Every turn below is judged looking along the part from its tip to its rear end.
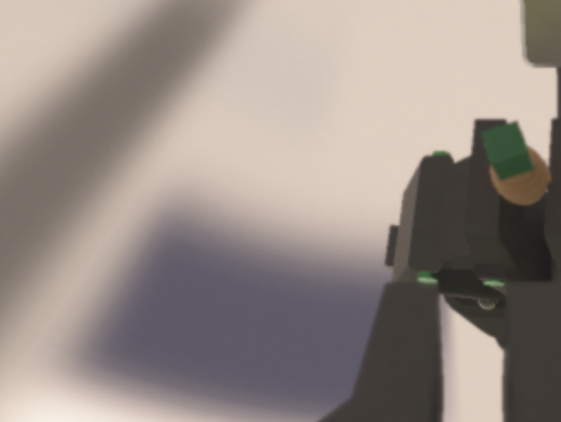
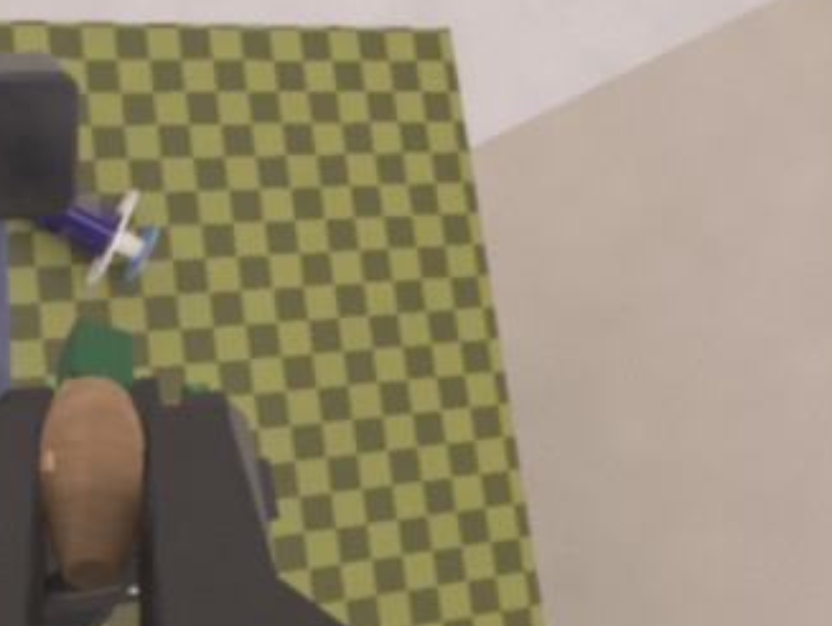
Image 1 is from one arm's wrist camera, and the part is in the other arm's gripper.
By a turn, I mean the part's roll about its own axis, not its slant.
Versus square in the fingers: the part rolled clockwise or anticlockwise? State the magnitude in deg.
20° anticlockwise

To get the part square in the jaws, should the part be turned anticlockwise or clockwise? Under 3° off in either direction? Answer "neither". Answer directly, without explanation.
clockwise
